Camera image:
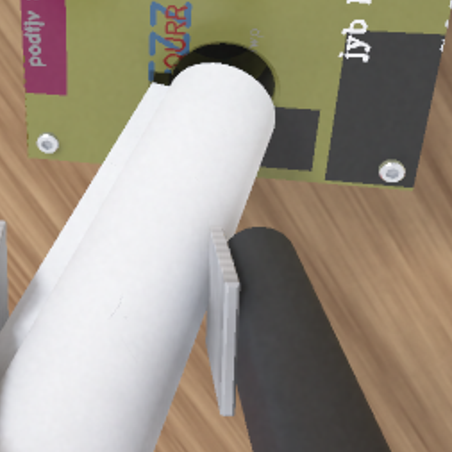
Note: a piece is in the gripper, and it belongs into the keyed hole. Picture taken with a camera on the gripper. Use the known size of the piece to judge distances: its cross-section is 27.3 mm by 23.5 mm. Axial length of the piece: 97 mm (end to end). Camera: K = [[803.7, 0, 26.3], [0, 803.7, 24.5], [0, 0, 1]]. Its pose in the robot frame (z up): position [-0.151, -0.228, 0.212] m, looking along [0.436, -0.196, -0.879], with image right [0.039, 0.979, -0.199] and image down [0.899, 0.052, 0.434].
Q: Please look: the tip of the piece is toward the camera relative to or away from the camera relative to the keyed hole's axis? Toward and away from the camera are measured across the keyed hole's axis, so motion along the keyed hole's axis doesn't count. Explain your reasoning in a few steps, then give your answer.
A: Tip at (220, 108), keyed hole at (221, 91)
Gap along the axis ≈ 10.5 mm
Pushed straight in, it lands at (219, 84)
Its miss has a component of 6.4 px toward the camera
Scale that way ≈ 3.78 px/mm
Offset = 6.4 / 3.78 = 1.7 mm
Answer: toward
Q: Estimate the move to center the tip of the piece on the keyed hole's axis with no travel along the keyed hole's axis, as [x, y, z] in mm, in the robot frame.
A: [1.6, 0.6, 0.0]
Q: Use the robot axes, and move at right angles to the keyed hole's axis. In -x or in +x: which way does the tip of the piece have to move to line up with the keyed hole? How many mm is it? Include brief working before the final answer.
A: Move right ≈ 0.4 mm, along [-0.09, 1.00, 0.00]
Move away from the camera ≈ 1.7 mm, along [1.00, 0.09, 0.00]
x: 0.4 × -0.09 + 1.7 × 1.0 = 1.7 mm
Answer: +x, 1.7 mm
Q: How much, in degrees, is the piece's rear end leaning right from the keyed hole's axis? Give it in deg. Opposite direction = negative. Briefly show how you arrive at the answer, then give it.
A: Tip at (220, 108)
50 mm back along its center line: (142, 274)
If it were straight, that would be at (224, 270)
The difference has a component of 83.2 px left
At about 6.09 px/mm, that's 83.2 / 6.09 = 13.7 mm
Its rear end leans asin(13.7 / 50) = 16° that way, so its tip points right
Answer: -16
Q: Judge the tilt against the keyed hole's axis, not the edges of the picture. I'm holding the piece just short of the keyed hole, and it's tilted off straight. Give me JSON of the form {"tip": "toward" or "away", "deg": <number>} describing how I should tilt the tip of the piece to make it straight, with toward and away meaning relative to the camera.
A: {"tip": "away", "deg": 4}
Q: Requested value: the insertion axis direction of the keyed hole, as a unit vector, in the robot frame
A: [0.00, 0.00, -1.00]
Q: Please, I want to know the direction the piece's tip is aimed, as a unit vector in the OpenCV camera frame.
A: [0.45, -0.49, 0.75]
